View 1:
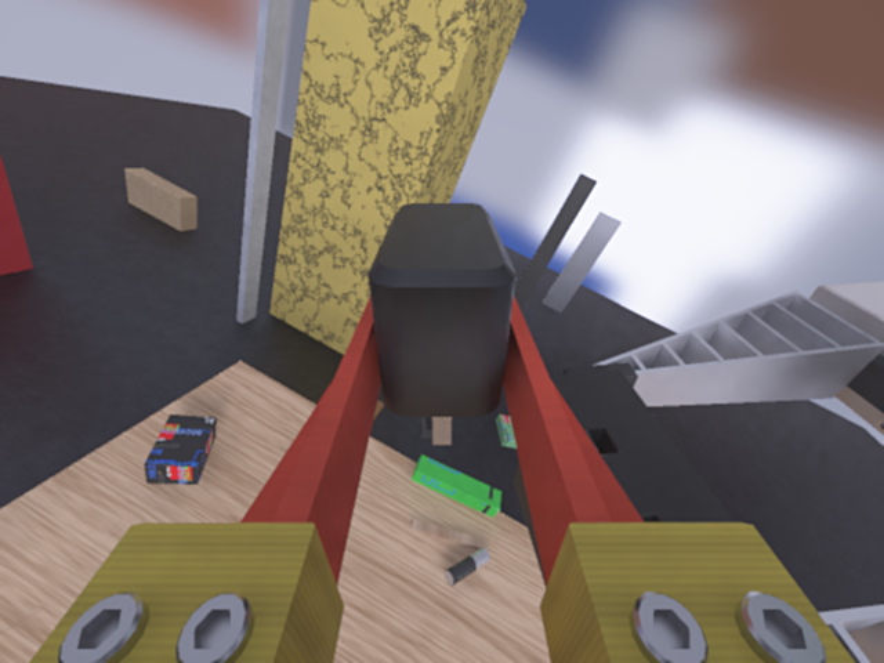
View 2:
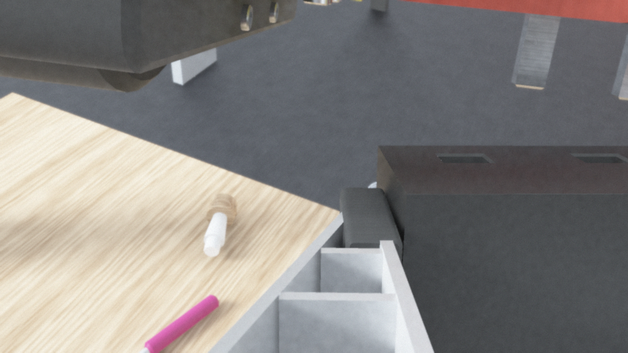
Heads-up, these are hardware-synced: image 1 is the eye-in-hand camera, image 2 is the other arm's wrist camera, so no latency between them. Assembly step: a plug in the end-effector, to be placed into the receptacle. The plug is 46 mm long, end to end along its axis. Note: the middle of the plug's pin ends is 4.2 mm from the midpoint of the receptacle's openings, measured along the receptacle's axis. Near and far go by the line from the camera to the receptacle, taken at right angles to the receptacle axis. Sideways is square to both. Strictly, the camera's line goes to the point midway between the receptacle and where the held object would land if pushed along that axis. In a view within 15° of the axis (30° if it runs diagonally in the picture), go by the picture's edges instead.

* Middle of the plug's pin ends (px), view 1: (441, 402)
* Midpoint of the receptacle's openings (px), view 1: (626, 481)
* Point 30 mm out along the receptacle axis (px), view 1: (684, 392)
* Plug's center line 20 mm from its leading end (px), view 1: (441, 338)
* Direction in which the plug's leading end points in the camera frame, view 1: [0.00, 0.84, 0.54]
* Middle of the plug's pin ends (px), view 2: (577, 93)
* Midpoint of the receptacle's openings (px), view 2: (533, 158)
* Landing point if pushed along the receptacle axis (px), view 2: (575, 111)
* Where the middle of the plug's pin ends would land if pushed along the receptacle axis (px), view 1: (442, 412)

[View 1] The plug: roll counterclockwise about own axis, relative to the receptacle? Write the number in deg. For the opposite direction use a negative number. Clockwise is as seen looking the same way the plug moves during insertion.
-7.5

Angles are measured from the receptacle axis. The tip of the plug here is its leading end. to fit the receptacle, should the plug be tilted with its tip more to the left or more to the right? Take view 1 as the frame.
left

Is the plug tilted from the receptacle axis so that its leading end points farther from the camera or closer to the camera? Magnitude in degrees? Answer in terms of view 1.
5.3 deg closer

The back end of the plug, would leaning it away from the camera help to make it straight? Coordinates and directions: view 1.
No

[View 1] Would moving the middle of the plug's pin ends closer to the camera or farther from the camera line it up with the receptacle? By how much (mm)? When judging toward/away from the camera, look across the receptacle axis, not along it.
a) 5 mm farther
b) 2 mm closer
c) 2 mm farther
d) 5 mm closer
b

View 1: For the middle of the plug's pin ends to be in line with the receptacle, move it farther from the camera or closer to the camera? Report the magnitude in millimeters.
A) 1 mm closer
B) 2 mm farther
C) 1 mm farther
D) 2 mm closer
D

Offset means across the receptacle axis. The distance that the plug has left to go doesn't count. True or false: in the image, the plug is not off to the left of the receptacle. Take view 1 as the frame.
False
